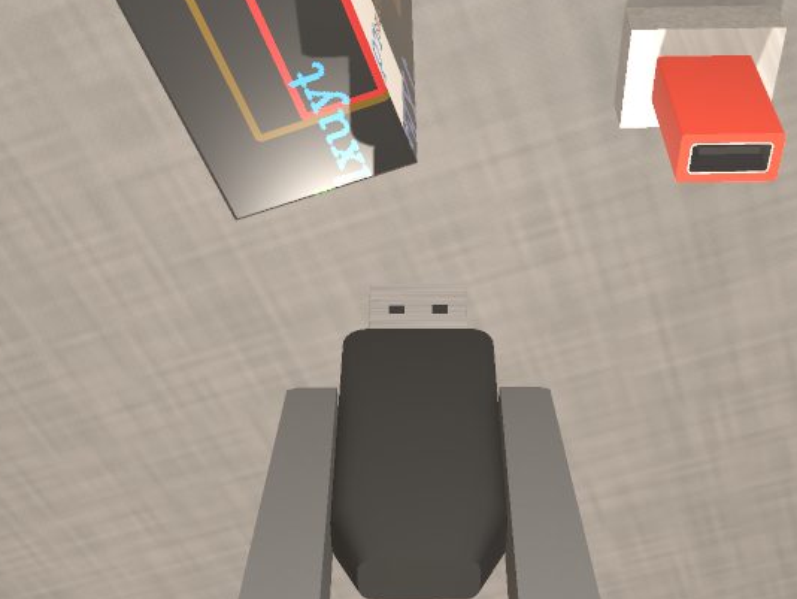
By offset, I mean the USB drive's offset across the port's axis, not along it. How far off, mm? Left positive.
46.2 mm
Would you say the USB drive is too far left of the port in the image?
Yes
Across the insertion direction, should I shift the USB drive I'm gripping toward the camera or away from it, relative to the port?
I should shift it away from the camera.
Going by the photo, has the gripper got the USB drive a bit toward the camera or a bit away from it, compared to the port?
A bit toward the camera, 21.4 mm.
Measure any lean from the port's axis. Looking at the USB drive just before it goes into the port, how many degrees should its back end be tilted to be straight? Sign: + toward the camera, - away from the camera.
-3°
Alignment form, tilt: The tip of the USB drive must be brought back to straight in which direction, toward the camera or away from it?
The tip must be brought back 3° toward the camera.
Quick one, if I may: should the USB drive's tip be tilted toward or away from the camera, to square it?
Toward
